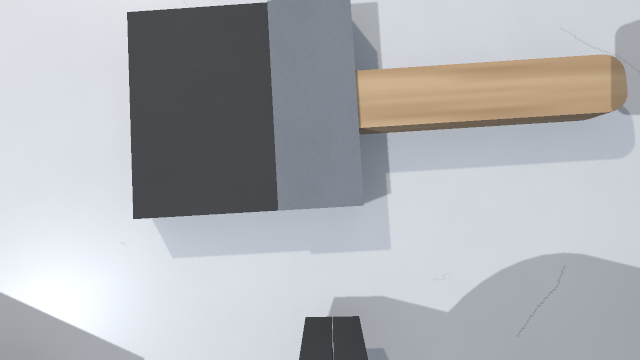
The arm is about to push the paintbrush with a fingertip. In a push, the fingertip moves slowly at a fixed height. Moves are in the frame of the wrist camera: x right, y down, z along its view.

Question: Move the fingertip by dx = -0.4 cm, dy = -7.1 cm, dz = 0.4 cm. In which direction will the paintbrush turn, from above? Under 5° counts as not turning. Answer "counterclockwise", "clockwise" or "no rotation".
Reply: no rotation

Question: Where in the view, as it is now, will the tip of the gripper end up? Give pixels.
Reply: [318, 108]

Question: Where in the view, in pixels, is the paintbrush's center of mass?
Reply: [319, 106]

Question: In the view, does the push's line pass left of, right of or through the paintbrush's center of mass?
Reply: Through it
